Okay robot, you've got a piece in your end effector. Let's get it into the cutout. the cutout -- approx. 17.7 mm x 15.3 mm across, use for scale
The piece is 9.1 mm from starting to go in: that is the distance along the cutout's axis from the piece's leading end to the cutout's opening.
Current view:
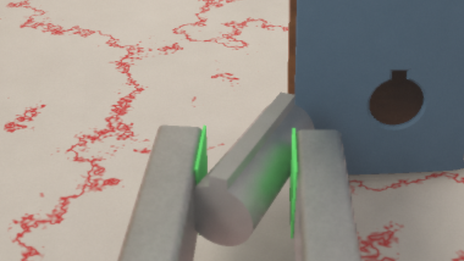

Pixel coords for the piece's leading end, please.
(286, 127)
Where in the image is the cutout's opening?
(397, 104)
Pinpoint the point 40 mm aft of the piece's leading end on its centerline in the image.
(220, 214)
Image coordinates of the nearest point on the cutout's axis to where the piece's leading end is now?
(403, 122)
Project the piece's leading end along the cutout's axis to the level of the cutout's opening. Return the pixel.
(285, 109)
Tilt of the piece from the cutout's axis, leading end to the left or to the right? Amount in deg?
right, 19°
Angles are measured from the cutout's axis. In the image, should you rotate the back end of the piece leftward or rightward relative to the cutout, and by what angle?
Rightward, 19°
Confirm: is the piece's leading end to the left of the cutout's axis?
yes
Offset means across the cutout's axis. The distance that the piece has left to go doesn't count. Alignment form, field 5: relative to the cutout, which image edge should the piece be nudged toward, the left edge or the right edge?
Right edge
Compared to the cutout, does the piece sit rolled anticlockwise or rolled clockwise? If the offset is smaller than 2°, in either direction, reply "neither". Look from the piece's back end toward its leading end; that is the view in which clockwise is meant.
neither
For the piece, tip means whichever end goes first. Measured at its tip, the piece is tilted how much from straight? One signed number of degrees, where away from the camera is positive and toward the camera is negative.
+8°
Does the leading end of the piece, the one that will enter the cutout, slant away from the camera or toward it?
away
